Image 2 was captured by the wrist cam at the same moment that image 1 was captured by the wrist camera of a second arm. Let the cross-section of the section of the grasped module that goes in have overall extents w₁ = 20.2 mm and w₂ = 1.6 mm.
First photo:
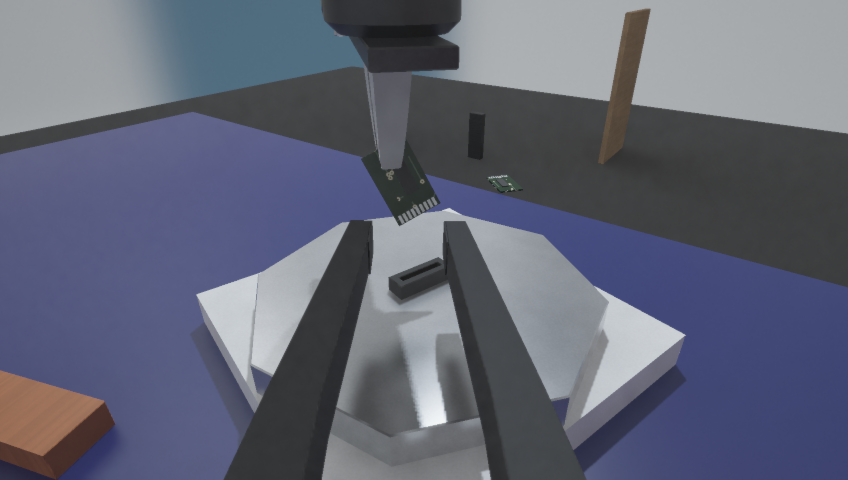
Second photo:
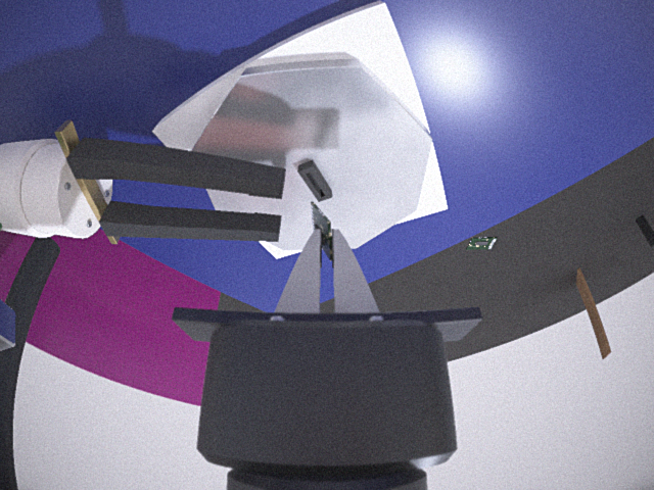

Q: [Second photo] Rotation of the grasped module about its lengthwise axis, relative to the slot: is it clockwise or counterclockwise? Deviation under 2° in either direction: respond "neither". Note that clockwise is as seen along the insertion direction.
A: clockwise
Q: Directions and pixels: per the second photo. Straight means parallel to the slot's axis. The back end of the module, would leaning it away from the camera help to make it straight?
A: Yes
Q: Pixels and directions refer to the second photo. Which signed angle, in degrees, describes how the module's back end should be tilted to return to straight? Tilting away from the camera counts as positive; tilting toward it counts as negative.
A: +27°
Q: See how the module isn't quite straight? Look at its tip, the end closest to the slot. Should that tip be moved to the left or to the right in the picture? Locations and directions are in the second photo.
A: Right
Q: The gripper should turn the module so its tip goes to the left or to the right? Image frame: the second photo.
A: So the tip goes to the right.
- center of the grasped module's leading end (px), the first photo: (419, 214)
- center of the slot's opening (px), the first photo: (420, 270)
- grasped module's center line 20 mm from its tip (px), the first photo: (396, 173)
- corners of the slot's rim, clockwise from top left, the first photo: (399, 277), (437, 261), (441, 264), (403, 280)
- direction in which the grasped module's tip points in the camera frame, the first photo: [0.47, 0.85, 0.24]
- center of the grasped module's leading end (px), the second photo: (313, 218)
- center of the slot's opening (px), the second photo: (315, 185)
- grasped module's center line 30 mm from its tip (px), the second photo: (329, 240)
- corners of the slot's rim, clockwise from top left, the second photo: (305, 174), (309, 172), (325, 196), (320, 197)
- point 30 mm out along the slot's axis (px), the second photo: (314, 220)
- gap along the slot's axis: 28.9 mm
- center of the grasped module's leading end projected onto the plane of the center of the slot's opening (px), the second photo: (314, 185)
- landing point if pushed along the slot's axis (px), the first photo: (420, 271)
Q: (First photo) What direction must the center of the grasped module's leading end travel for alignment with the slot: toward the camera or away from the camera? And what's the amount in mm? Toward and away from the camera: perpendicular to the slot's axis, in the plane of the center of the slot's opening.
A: away, 0.6 mm
